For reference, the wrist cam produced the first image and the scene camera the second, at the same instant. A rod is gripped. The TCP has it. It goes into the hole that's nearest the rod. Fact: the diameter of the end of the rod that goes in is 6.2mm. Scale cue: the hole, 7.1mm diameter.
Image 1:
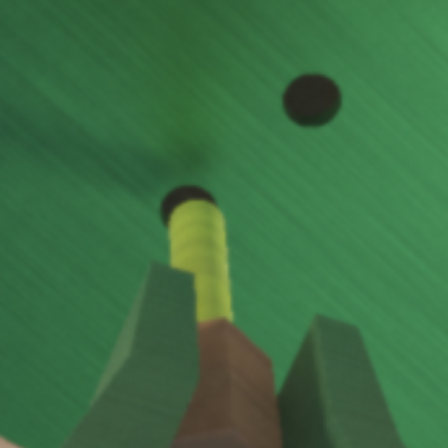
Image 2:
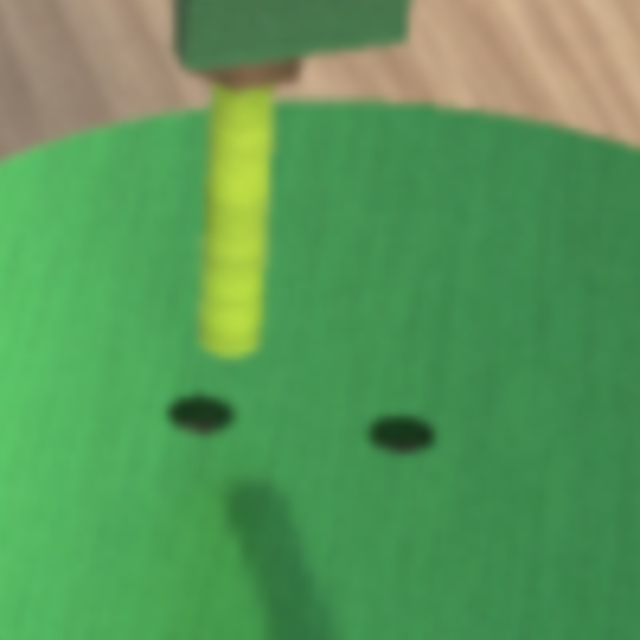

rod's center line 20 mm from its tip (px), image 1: [201, 310]
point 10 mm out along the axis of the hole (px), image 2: [205, 330]
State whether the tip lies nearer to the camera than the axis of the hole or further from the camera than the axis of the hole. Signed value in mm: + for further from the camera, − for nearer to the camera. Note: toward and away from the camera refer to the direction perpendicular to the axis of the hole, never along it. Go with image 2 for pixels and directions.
1.1
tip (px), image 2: [229, 337]
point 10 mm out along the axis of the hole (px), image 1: [190, 249]
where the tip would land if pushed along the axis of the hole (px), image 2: [225, 409]
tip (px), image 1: [196, 224]
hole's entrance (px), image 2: [200, 414]
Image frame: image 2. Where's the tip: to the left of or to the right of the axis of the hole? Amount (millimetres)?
2.4 mm right
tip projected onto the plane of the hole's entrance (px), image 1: [195, 192]
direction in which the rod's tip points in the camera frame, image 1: [-0.01, -0.40, 0.92]
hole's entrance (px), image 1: [188, 211]
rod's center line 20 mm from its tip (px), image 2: [238, 166]
